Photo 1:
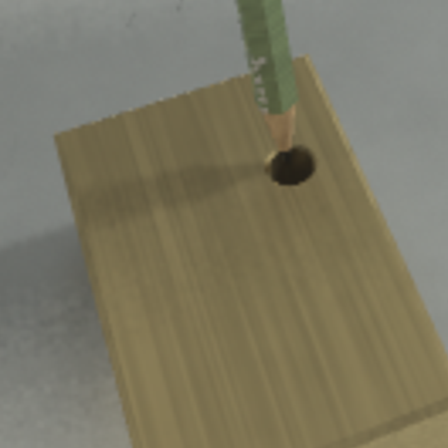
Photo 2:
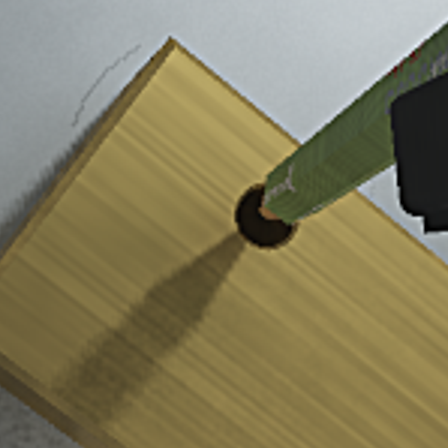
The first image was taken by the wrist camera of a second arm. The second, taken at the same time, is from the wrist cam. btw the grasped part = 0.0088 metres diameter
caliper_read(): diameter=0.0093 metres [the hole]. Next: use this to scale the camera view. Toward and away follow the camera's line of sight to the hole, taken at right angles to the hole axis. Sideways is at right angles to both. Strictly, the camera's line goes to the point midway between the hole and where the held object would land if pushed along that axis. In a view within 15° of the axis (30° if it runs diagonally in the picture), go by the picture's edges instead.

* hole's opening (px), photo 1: (291, 164)
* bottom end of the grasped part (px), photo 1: (287, 162)
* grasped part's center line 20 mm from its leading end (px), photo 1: (274, 89)
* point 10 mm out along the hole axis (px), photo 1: (286, 132)
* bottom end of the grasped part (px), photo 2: (262, 215)
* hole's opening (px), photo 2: (267, 216)
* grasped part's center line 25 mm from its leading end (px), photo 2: (306, 183)
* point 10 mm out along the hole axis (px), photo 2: (289, 207)
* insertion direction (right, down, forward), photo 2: [-0.21, 0.02, 0.98]
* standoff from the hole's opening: 0.2 mm
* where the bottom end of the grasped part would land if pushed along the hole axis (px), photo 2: (262, 215)
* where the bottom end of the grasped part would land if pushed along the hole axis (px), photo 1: (287, 162)

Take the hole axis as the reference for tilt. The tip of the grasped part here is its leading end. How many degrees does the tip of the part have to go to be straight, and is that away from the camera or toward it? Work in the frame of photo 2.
3°, toward the camera

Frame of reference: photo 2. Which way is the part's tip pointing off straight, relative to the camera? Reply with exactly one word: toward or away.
away

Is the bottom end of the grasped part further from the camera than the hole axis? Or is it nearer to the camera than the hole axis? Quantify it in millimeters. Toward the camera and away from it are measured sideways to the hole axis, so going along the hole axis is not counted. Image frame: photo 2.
0.7 mm nearer

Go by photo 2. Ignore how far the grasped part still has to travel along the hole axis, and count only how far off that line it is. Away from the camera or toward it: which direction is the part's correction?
Away from the camera.

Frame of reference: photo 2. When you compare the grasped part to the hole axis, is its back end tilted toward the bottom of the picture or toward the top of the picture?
up

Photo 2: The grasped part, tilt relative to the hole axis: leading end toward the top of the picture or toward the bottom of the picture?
down
